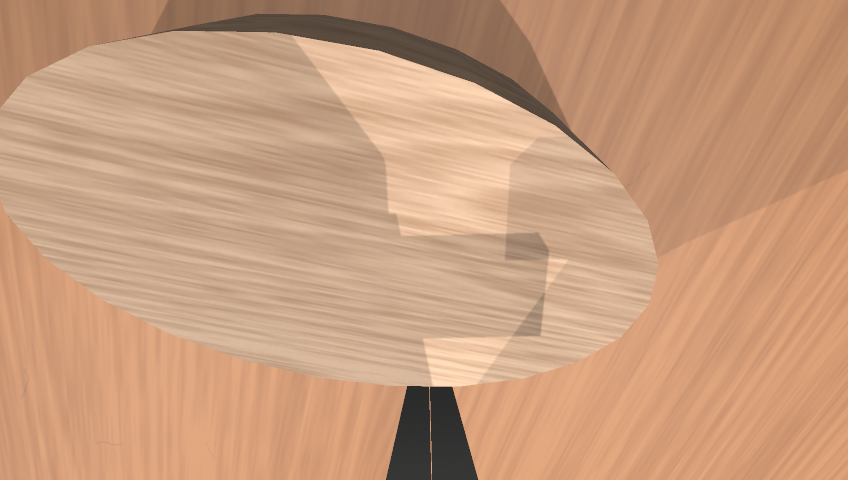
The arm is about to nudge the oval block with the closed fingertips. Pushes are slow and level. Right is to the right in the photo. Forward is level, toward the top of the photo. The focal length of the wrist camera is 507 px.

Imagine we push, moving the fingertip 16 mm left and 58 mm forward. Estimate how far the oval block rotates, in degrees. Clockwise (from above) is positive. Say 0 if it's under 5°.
0
